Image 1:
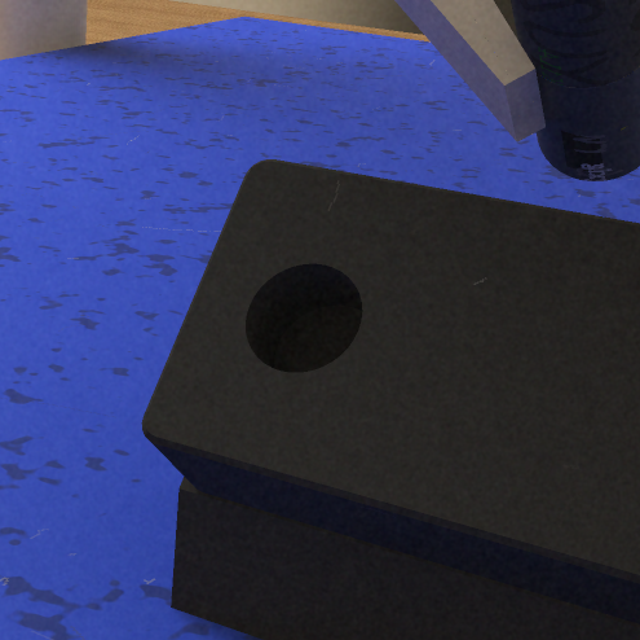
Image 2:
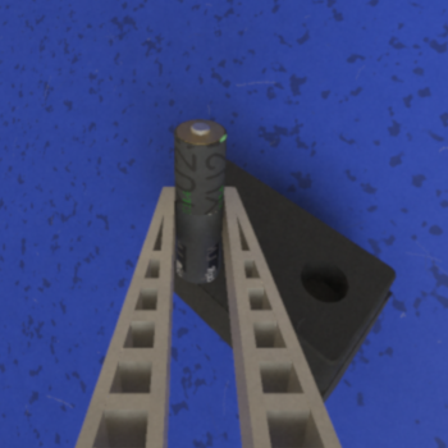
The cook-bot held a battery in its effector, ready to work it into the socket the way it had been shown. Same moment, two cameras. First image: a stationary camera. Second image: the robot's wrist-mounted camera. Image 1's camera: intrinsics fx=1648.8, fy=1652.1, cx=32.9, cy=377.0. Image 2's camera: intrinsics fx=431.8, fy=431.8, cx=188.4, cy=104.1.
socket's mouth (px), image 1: (303, 317)
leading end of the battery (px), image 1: (598, 126)
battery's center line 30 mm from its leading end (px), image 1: (586, 12)
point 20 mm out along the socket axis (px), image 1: (255, 245)
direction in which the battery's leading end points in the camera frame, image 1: [0.35, 0.26, 0.90]
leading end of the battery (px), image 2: (198, 266)
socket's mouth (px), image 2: (324, 280)
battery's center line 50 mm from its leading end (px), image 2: (200, 131)
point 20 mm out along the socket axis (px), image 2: (337, 243)
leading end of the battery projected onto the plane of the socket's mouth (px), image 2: (197, 278)
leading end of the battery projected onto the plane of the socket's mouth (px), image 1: (607, 157)
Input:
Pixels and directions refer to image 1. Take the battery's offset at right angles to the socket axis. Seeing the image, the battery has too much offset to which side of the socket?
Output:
The right
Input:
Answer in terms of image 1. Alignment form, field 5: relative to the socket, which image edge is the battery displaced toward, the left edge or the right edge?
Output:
Right edge
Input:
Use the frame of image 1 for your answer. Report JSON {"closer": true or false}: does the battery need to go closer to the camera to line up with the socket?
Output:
{"closer": true}
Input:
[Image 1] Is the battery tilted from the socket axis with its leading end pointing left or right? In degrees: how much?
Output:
left, 1.4°
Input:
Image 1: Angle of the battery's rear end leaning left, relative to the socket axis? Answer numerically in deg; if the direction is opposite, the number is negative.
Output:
-1.4
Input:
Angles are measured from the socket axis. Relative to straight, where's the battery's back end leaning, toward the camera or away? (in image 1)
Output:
It's leaning toward the camera.
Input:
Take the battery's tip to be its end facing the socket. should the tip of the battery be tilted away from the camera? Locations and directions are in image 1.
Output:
no
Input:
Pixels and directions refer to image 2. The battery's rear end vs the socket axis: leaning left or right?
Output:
left
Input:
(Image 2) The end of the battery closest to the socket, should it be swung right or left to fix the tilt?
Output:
It should be swung left.
